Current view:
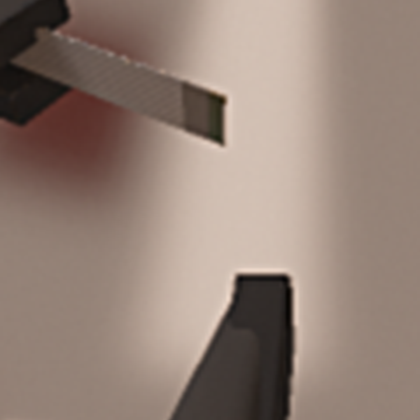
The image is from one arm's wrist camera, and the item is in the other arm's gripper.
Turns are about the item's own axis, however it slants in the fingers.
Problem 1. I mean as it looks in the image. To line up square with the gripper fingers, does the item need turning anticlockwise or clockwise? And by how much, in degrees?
anticlockwise, 13°
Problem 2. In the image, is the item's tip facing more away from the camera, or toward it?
toward
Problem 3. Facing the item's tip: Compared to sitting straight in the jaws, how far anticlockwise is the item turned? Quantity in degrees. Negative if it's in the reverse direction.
-13
